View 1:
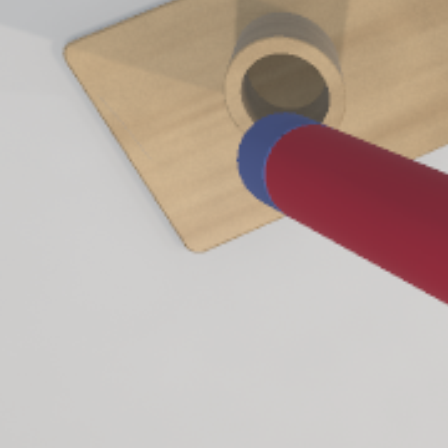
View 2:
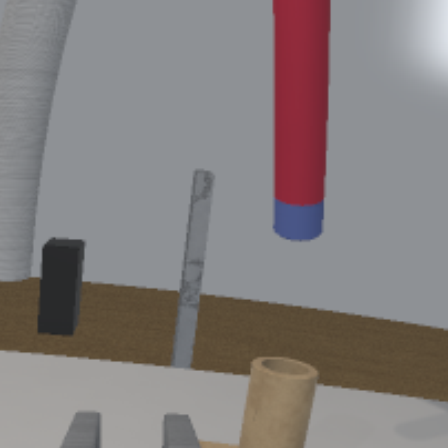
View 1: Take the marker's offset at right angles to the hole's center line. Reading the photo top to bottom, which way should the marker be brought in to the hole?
Toward the top
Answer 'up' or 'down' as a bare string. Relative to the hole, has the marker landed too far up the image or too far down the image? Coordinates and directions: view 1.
down
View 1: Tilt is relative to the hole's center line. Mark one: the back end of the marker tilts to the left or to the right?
right
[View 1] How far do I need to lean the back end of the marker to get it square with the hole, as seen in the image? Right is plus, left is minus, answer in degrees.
-22°
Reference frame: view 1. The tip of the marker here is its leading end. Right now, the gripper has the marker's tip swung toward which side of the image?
Left
